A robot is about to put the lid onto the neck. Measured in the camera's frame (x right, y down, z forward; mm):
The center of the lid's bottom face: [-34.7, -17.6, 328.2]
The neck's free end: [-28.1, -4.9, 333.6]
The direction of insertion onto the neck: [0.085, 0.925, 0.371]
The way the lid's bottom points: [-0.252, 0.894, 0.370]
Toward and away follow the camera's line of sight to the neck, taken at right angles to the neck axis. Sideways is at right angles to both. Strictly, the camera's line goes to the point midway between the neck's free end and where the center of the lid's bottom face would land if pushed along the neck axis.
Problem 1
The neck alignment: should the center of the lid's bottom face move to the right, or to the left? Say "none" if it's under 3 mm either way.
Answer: Right
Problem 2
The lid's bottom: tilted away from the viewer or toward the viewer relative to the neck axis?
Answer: Away
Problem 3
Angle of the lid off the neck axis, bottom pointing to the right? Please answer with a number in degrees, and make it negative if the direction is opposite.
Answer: -19
